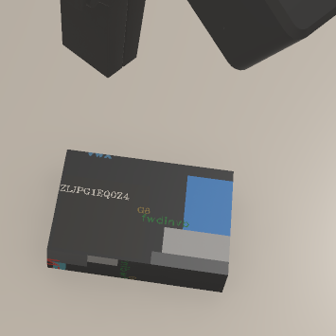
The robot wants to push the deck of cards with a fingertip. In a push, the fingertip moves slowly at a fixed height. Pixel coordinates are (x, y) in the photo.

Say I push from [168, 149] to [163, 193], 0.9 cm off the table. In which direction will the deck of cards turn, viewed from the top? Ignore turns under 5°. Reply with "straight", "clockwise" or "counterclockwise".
clockwise
